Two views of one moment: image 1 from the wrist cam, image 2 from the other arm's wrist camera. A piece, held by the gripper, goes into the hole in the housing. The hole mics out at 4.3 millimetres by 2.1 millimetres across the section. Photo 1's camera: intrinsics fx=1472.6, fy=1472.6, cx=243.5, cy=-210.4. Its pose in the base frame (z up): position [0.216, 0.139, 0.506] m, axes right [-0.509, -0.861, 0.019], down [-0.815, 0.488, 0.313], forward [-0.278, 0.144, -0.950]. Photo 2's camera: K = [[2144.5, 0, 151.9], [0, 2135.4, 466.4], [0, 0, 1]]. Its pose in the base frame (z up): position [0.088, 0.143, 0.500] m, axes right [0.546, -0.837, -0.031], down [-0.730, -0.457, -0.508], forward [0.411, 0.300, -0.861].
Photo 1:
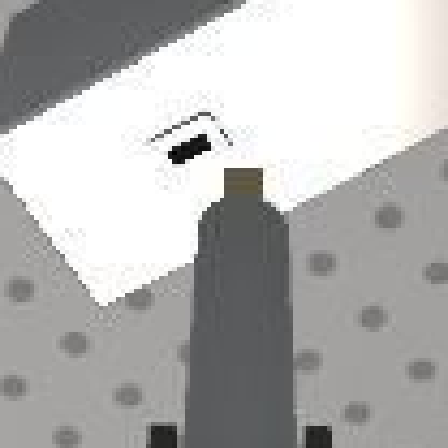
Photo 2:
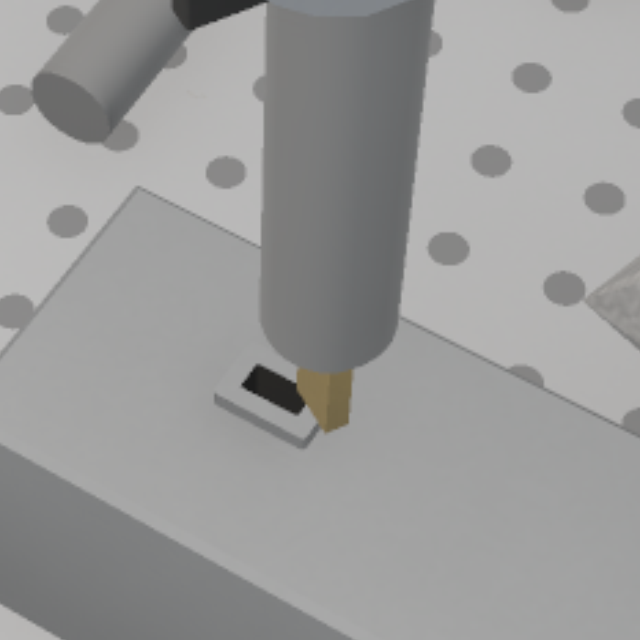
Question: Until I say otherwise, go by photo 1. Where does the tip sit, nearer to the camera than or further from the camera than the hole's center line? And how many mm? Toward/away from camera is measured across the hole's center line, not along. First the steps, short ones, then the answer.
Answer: Photo 1: tip at (243, 173), hole at (189, 149)
Photo 2: tip at (322, 407), hole at (277, 389)
Let g be the gap along the axis, d the offset away from photo 1's camera, and s the offset to the right in photo 1
s ≈ 5.0 mm
In photo 1 it looks 2.0 mm out along the axis: 0.53 g + 0.85 d - 0.03 s = 2.0
In photo 2 it looks -1.0 mm out along the axis: 0.54 g - 0.41 d - 0.73 s = -1.0
Solving: g = 4.6 mm, d = -0.4 mm
=> Nearer, 0.4 mm
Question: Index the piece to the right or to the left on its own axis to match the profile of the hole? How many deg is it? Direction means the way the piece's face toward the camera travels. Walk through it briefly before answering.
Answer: Across its tip, its midline runs from (222, 173) to (264, 173)
Matched to the hole, that would run from (225, 182) to (261, 164)
So it's rolled about 31° to the right
=> Left, 31 degrees
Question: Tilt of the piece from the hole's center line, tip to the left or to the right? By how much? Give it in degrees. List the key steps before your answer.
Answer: Tip at (243, 173)
30 mm back along its center line: (240, 401)
If it were straight, that would be at (250, 406)
The difference has a component of 10.4 px to the left
At about 13.88 px/mm, that's 10.4 / 13.88 = 0.7 mm
Its tail end leans asin(0.7 / 30) = 1° that way, so its tip points to the right
=> Right, 1 degree
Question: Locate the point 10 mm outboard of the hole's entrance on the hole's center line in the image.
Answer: (187, 211)
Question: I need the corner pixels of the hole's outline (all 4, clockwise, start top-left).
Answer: (164, 151), (203, 130), (214, 147), (175, 168)
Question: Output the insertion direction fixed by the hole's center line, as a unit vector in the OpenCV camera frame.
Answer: [-0.02, -0.31, 0.95]
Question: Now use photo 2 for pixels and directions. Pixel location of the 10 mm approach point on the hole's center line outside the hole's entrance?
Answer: (280, 300)
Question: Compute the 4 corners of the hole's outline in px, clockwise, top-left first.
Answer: (257, 363), (314, 392), (297, 416), (240, 386)
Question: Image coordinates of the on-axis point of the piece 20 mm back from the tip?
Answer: (336, 200)
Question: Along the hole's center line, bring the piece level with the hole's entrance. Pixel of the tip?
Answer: (319, 446)
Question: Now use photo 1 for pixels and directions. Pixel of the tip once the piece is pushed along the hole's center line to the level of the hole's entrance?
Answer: (242, 145)
